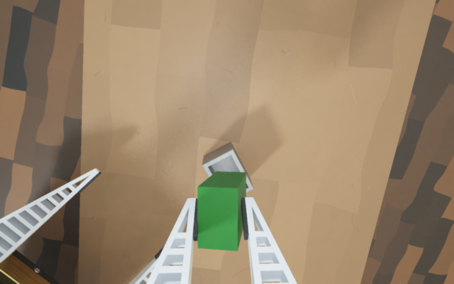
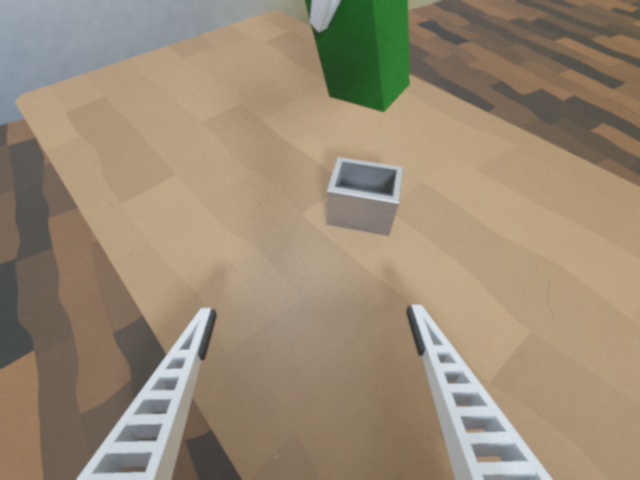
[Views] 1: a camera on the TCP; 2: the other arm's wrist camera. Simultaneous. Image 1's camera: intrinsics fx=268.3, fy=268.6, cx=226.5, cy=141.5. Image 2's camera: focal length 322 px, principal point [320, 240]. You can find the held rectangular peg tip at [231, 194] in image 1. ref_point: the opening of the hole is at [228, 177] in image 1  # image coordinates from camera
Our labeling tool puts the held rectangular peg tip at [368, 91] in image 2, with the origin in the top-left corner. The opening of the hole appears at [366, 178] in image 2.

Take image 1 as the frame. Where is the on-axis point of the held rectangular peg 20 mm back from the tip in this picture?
[225, 204]

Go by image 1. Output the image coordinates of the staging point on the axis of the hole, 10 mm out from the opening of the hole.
[229, 182]

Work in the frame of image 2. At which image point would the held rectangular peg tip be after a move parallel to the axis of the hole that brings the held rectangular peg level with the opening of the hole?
[357, 174]

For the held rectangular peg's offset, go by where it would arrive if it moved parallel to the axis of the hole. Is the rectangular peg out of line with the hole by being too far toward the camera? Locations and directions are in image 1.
Yes

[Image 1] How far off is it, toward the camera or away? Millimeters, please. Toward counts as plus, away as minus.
+5 mm

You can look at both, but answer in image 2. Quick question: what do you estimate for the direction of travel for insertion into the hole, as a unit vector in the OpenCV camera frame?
[0.00, 0.58, 0.81]

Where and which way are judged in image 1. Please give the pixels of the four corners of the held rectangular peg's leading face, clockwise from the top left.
[216, 171], [246, 172], [245, 218], [216, 216]

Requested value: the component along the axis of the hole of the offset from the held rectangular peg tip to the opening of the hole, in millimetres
44

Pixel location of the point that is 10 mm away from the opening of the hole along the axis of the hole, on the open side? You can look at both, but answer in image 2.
[368, 162]

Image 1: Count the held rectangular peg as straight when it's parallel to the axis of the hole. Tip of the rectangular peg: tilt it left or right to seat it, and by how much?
Left by 10°

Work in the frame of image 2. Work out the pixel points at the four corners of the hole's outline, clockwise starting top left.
[341, 161], [397, 169], [393, 196], [334, 187]

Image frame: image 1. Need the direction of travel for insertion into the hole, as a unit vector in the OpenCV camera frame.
[-0.04, -0.21, 0.98]

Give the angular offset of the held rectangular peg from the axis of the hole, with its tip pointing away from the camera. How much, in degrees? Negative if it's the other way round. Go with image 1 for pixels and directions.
11

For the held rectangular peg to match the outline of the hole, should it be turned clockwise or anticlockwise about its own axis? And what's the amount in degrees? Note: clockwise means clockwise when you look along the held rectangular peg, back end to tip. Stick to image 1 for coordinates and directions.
27° anticlockwise

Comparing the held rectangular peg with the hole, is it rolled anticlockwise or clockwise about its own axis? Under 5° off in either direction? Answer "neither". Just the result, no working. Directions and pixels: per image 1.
Clockwise

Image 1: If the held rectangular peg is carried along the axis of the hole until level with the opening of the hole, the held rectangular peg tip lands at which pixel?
[227, 170]
